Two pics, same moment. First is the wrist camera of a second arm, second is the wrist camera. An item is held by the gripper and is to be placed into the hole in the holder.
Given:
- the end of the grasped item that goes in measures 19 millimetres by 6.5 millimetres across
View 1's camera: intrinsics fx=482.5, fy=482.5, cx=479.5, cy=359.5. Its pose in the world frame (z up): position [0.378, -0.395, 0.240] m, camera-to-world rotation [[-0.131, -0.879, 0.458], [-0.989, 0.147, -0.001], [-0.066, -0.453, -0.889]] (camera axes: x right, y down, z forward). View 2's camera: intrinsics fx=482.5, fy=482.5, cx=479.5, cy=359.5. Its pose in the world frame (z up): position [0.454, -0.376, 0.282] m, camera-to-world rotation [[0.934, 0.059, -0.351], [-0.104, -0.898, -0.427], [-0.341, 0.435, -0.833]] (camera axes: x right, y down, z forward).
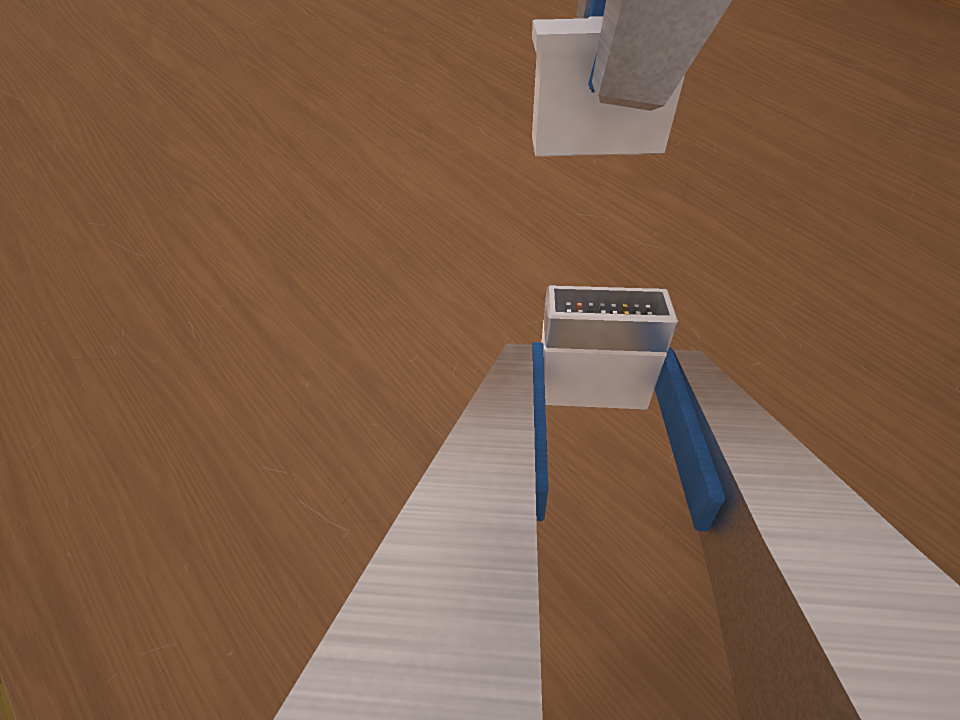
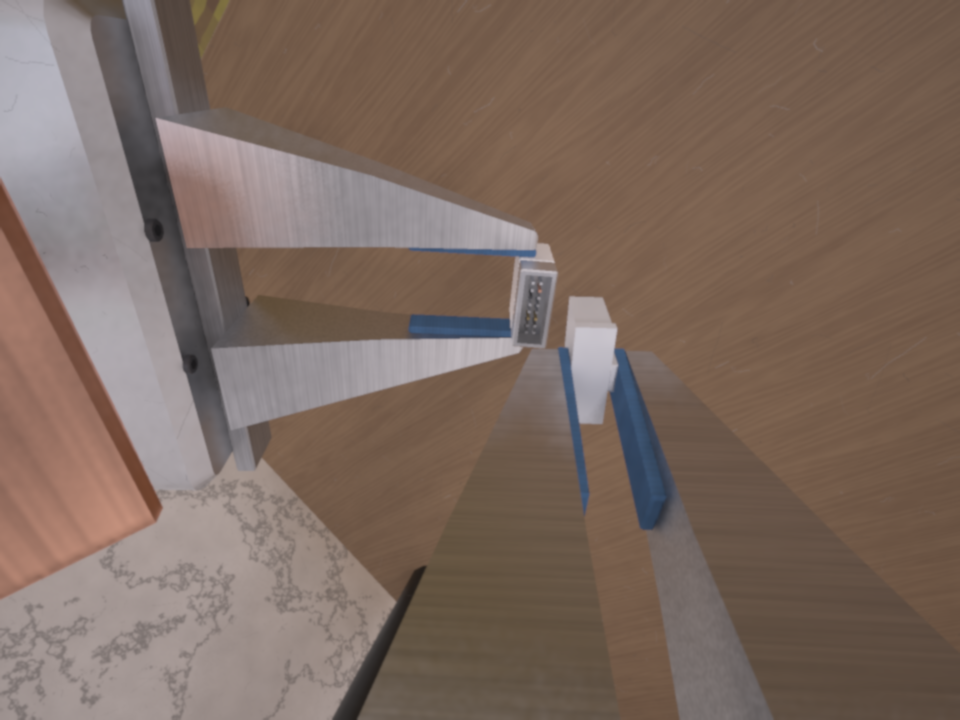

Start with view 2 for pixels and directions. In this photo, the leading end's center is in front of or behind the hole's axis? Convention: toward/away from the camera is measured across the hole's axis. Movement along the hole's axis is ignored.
in front
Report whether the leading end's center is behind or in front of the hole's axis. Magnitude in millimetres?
2 mm in front
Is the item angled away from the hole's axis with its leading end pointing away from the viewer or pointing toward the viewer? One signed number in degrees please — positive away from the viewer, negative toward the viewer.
1
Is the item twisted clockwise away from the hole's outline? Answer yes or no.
No
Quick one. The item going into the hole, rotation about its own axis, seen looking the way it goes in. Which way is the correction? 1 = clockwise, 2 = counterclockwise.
1
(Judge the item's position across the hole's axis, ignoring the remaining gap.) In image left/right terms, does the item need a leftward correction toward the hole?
Yes
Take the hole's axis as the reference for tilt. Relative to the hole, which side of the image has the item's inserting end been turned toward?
Right
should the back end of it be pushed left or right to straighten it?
right
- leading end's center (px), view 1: [595, 146]
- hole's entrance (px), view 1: [610, 301]
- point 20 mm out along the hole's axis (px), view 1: [633, 192]
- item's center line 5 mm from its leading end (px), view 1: [601, 111]
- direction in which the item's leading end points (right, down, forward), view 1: [0.02, 0.68, 0.74]
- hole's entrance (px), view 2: [534, 311]
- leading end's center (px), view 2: [581, 338]
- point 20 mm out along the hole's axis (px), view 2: [540, 349]
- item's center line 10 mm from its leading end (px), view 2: [586, 362]
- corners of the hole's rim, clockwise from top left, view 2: [525, 274], [552, 276], [541, 344], [516, 342]
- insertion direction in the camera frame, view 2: [0.03, -0.51, 0.86]
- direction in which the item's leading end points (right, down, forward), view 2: [0.08, -0.50, 0.86]
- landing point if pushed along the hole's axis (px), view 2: [566, 294]
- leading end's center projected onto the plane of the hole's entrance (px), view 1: [576, 275]
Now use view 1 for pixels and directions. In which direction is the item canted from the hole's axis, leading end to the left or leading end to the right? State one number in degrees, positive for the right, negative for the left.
-1
